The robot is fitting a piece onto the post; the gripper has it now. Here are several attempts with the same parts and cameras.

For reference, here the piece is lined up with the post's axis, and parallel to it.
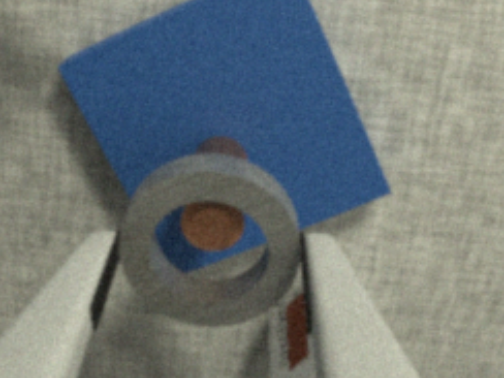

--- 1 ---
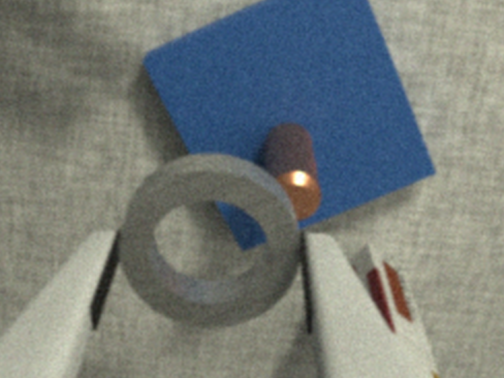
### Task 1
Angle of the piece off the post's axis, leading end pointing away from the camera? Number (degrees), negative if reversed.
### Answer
1
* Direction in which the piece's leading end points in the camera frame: [-0.03, -0.31, 0.95]

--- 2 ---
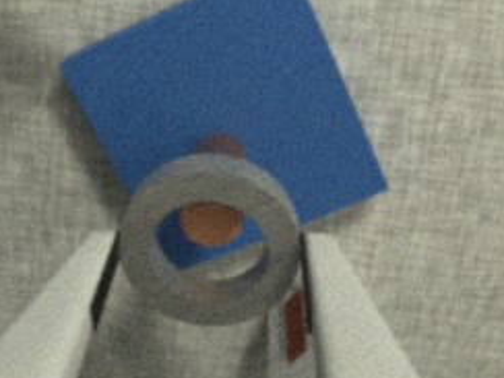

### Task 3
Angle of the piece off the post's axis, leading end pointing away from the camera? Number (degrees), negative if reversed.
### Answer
0
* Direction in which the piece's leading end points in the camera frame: [0.00, -0.33, 0.94]

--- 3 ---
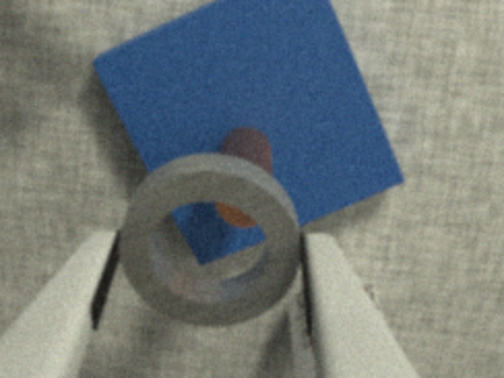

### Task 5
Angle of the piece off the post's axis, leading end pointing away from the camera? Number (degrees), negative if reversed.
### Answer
-3
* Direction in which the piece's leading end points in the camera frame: [0.00, -0.33, 0.95]

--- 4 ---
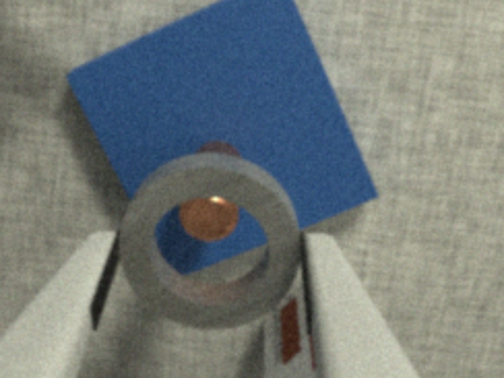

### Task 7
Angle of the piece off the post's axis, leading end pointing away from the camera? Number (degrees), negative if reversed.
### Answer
0
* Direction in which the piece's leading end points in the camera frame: [-0.01, -0.25, 0.97]

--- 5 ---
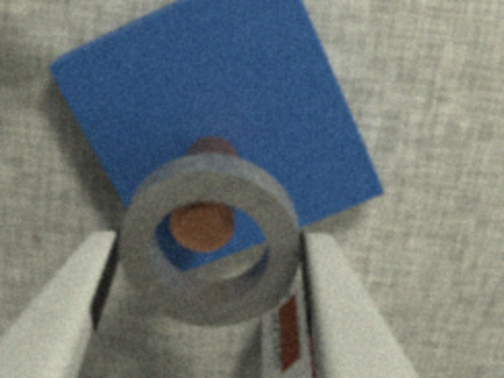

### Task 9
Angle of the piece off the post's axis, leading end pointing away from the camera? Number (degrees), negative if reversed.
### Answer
0
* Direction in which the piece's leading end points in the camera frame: [0.00, -0.32, 0.95]

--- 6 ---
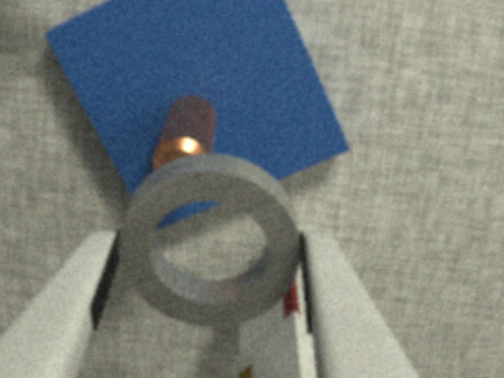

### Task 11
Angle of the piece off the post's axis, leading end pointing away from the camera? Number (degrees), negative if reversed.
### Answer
-1
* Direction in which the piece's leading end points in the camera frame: [0.00, -0.33, 0.95]

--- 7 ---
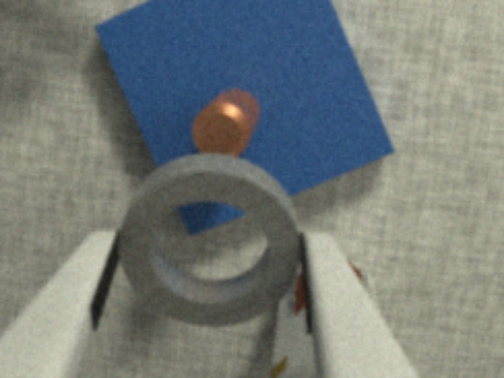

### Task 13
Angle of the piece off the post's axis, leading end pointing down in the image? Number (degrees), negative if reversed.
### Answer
-12
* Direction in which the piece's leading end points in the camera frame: [0.00, -0.33, 0.95]
